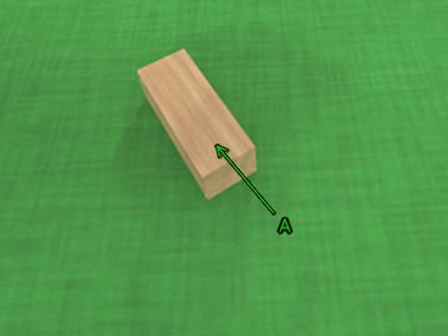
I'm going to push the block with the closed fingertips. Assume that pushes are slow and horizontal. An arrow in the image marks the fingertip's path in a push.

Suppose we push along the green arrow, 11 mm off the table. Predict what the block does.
It slides along with almost no turn.
